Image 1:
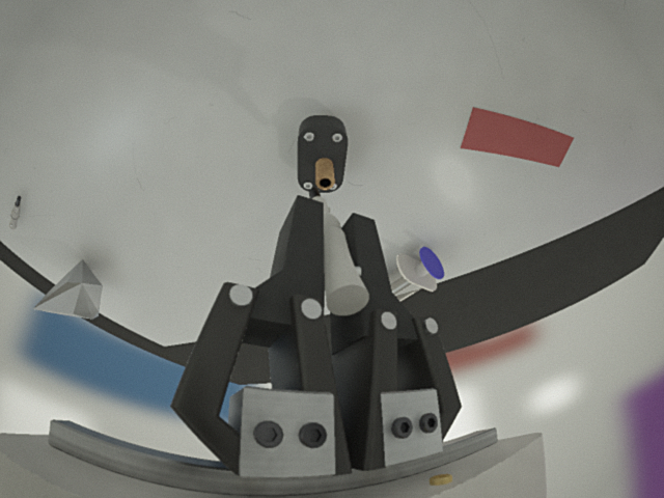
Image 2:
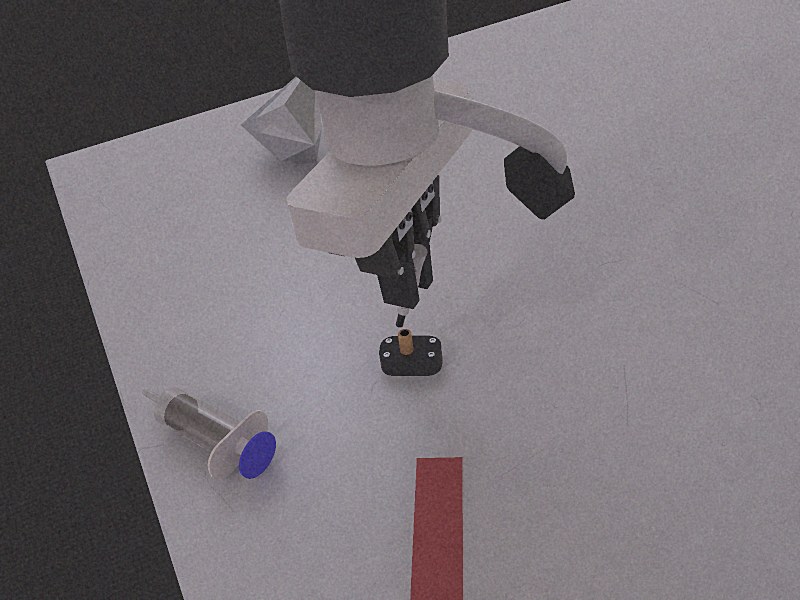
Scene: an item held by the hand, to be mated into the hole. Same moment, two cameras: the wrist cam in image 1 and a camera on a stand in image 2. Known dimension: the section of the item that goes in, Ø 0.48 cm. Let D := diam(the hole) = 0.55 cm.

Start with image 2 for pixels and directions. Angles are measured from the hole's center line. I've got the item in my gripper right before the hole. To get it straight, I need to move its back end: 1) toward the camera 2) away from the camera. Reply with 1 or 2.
2
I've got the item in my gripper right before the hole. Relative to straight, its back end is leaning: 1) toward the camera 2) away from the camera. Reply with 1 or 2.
1
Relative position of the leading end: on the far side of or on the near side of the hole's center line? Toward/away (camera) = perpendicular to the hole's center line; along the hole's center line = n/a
Far side
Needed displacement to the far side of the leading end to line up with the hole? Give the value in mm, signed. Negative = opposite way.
-5.6
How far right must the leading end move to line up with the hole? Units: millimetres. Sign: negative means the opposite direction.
+2.4
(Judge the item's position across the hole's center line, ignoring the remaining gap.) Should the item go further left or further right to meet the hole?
right
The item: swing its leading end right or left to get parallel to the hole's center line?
Right
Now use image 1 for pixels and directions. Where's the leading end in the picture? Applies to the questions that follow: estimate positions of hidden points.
(313, 192)
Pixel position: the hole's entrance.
(325, 182)
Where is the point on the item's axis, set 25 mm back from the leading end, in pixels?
(322, 218)
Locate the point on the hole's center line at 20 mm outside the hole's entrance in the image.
(326, 213)
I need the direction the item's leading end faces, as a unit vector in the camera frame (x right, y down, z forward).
[-0.16, -0.57, 0.81]
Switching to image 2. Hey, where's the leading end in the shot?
(399, 324)
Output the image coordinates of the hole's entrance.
(404, 333)
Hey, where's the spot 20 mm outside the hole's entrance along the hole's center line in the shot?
(401, 309)
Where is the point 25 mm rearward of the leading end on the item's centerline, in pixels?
(406, 298)
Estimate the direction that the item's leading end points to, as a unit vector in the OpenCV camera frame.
[-0.16, 0.64, 0.75]
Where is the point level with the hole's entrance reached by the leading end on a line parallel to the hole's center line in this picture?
(399, 327)
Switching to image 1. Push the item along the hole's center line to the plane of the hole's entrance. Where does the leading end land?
(313, 188)
